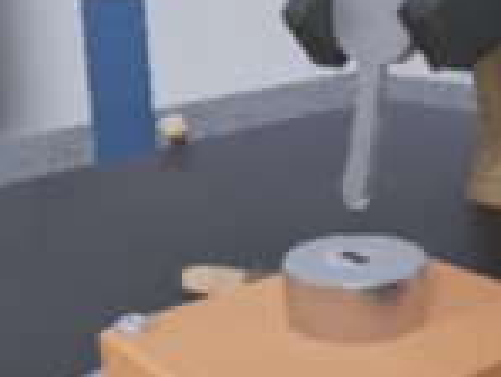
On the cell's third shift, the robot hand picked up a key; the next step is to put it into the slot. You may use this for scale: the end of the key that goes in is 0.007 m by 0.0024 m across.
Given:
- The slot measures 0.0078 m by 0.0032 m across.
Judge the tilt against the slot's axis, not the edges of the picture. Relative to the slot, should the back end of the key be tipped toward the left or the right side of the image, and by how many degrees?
Toward the left side, 8.9 degrees
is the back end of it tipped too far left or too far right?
right
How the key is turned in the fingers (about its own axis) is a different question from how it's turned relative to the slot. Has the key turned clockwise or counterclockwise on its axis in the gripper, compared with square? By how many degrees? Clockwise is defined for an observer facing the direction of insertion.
Hard to tell from this view: somewhere between 36.0 degrees clockwise and 8.0 degrees counterclockwise. A closer look or another angle would help.
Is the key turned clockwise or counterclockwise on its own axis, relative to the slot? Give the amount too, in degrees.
Hard to tell from this view: probably between 19.0 degrees clockwise and 25.0 degrees counterclockwise. A closer look or another angle would help.
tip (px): (354, 207)
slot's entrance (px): (355, 257)
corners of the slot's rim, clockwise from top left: (336, 255), (348, 251), (373, 260), (362, 264)
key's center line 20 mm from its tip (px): (366, 107)
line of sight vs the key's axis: 75.3 degrees
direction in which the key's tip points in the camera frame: [-0.10, 0.96, 0.27]
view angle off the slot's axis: 69.7 degrees
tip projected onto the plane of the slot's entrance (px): (355, 262)
